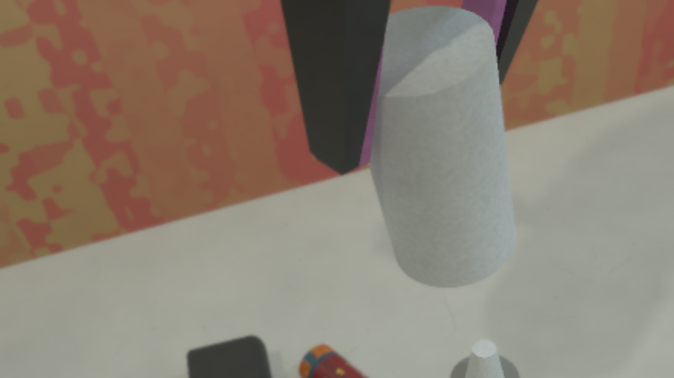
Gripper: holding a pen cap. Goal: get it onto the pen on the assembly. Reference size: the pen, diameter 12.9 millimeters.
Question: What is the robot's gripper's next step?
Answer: Swing the pen cap's top 6° to the right and 6° away from the viewer, pivoting on its lower end. Shift the pen cap 3.9 mm to the right and 2.5 mm toward the viewer. Then push it straight on.
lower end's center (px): [454, 242]
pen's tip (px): [484, 348]
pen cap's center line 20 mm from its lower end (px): [432, 129]
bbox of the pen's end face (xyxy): [472, 339, 496, 357]
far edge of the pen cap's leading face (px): [453, 201]
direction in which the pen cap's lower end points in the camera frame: [0.15, 0.59, 0.79]
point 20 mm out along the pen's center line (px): [482, 251]
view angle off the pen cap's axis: 45°
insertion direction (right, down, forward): [0.05, 0.68, 0.73]
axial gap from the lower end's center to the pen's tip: 19.6 mm
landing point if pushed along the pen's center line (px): [459, 337]
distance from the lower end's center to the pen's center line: 4.7 mm
